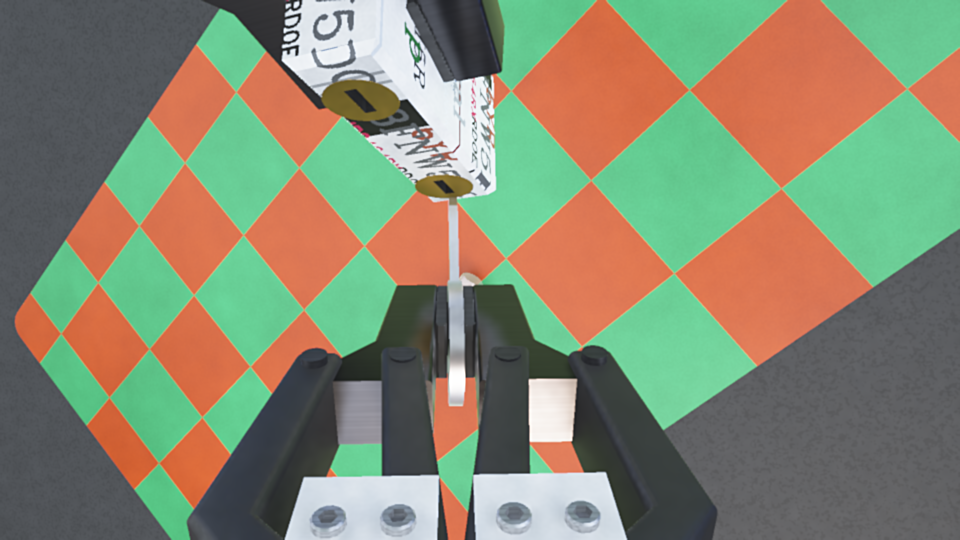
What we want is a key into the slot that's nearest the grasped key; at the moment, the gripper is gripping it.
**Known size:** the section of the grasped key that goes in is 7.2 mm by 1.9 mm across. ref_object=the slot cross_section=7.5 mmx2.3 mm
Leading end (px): (452, 199)
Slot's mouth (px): (444, 186)
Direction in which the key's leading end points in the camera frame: [-0.03, -0.96, 0.27]
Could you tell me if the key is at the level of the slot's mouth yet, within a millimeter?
Yes
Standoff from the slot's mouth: 0.000 m
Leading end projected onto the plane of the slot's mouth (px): (452, 198)
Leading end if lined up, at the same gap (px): (444, 187)
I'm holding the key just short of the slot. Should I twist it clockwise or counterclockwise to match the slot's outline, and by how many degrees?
Counterclockwise, 22 degrees.
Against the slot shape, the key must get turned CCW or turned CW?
CCW
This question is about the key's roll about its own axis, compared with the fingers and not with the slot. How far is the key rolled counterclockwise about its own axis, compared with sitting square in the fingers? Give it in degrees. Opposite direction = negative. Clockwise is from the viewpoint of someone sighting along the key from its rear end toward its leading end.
-2
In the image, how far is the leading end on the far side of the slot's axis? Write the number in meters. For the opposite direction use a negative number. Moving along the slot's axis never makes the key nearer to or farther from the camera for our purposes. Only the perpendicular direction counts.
0.007
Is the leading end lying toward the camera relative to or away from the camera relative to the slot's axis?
Away
